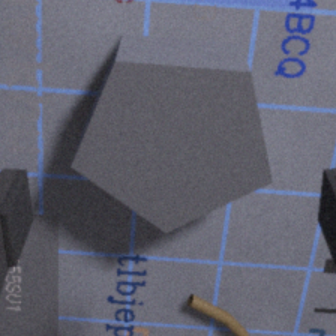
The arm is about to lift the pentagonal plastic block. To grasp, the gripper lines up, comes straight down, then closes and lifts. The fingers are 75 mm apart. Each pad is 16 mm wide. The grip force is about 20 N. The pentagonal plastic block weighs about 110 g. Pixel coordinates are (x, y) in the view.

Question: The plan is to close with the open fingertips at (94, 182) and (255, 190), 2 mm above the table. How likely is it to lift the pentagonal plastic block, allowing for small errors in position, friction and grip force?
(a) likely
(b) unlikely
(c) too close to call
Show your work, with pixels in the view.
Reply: Way in: clear.
The fingers overlap it by 26 mm from their tips.
They meet a corner or a slope.
That's too steep for friction to hold.
Answer: b
